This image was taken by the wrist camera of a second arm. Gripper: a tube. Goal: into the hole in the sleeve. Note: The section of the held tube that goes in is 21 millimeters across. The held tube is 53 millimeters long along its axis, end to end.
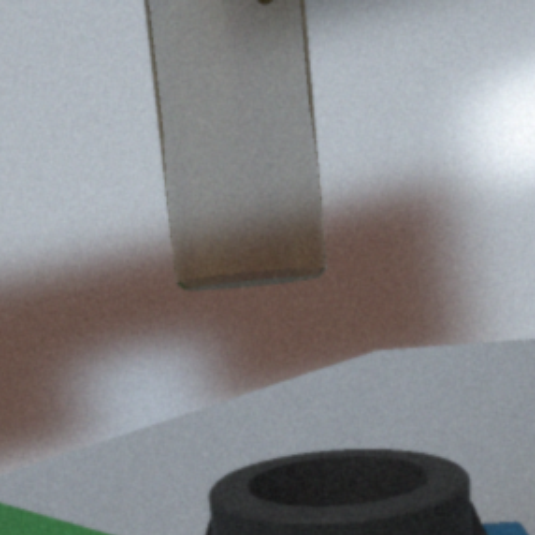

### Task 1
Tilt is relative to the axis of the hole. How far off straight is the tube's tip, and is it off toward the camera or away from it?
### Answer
4°, toward the camera

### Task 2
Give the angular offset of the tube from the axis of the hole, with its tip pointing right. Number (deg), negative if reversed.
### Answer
1

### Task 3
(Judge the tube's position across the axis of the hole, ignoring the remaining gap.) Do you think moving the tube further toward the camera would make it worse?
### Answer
No

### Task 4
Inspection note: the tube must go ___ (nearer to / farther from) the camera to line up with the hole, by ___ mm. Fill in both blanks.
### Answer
Nearer to, 17 mm

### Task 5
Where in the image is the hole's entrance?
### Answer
(337, 478)

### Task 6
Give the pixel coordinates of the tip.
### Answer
(252, 283)

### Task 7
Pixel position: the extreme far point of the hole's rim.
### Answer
(331, 457)

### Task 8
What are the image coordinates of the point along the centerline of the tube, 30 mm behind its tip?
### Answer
(229, 54)

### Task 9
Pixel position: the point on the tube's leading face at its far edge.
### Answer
(255, 286)

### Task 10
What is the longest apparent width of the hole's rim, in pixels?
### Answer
183 px

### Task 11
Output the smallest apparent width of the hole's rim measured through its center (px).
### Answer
49 px

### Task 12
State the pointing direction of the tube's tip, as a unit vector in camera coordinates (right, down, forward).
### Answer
[0.09, 0.98, 0.16]

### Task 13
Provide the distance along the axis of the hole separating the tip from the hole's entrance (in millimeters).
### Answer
24 mm

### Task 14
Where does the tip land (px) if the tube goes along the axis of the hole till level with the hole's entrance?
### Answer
(267, 454)
